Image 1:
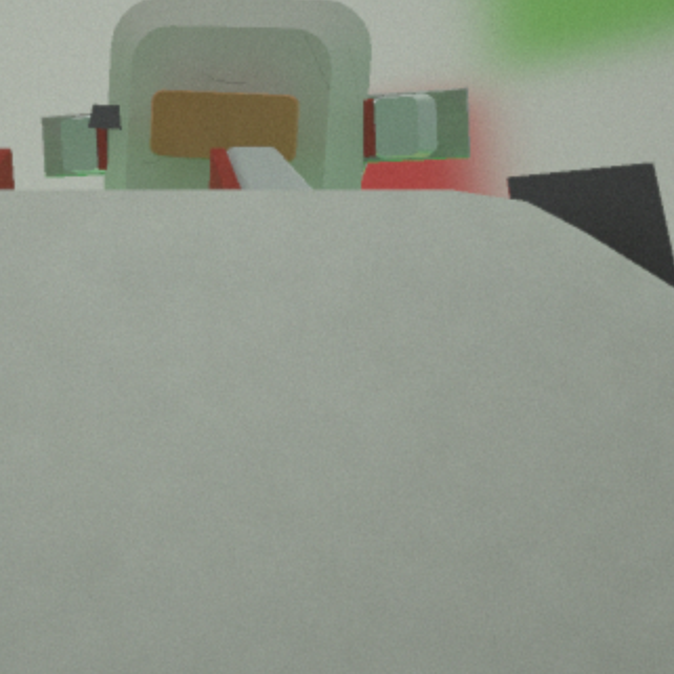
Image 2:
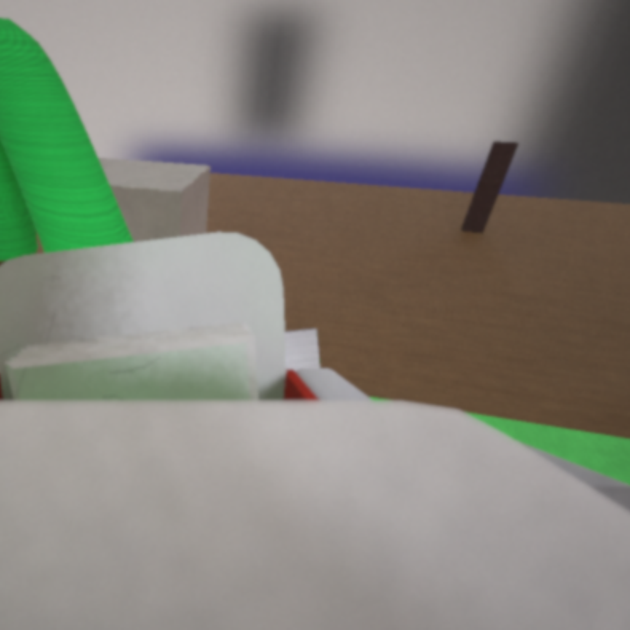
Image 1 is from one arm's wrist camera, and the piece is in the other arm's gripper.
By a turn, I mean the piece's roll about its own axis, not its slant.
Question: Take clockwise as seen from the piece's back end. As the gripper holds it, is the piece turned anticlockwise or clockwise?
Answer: Anticlockwise
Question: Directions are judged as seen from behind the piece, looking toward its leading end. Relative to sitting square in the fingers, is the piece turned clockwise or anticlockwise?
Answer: Anticlockwise
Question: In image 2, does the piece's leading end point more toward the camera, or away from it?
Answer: Away
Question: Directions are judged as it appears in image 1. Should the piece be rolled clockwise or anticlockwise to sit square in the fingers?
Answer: Anticlockwise
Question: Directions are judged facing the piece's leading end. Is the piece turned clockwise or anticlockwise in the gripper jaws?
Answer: Clockwise
